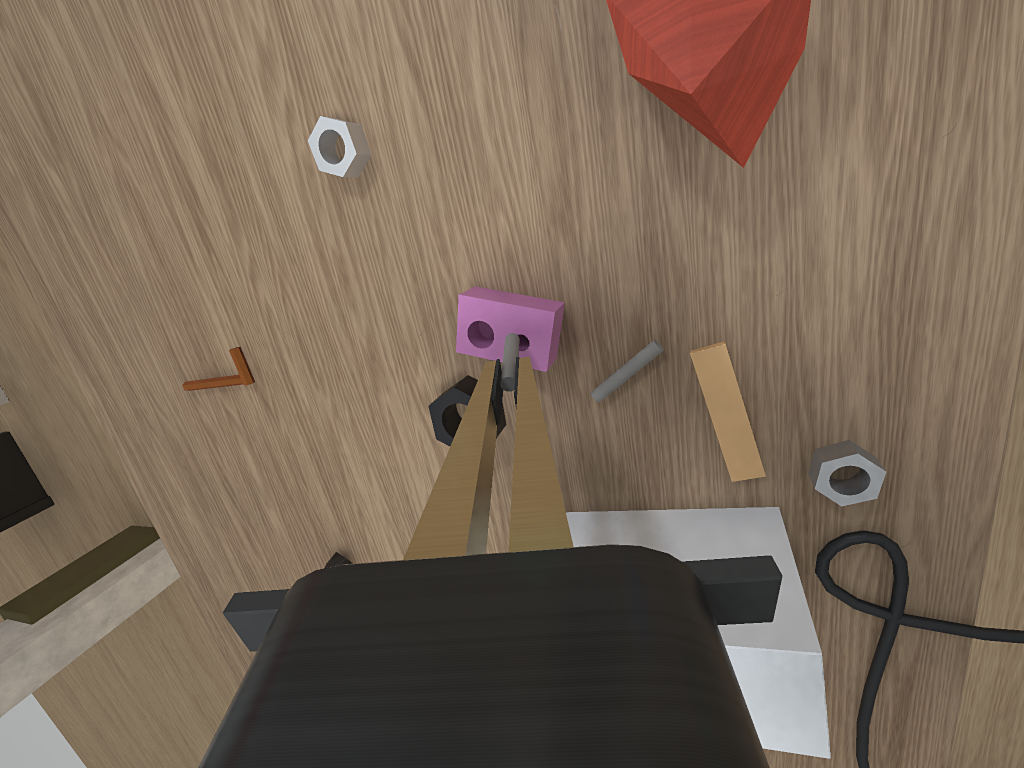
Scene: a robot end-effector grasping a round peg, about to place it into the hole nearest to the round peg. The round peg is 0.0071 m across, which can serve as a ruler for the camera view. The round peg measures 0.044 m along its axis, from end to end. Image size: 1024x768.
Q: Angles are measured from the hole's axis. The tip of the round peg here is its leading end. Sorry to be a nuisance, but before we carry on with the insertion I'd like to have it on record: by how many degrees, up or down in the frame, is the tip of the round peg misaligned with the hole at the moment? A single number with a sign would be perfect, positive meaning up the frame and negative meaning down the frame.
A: +6.8°
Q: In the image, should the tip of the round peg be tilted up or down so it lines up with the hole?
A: down
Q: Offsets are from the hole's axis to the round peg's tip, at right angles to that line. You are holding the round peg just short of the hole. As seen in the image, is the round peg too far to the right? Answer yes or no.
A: No
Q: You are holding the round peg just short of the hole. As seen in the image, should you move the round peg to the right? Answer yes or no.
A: Yes
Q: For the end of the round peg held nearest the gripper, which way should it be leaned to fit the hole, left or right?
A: left
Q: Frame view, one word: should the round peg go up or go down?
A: down
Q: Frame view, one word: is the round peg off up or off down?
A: up
